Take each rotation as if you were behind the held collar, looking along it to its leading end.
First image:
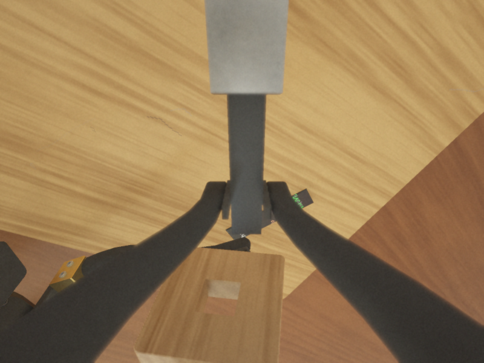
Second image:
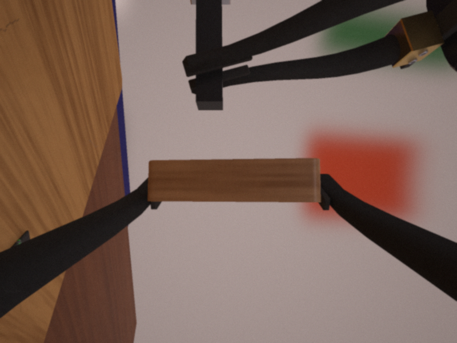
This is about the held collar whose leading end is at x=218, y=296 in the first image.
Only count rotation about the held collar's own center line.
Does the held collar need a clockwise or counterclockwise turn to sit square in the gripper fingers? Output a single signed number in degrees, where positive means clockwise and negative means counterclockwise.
6

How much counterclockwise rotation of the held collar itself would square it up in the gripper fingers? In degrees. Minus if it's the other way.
-6
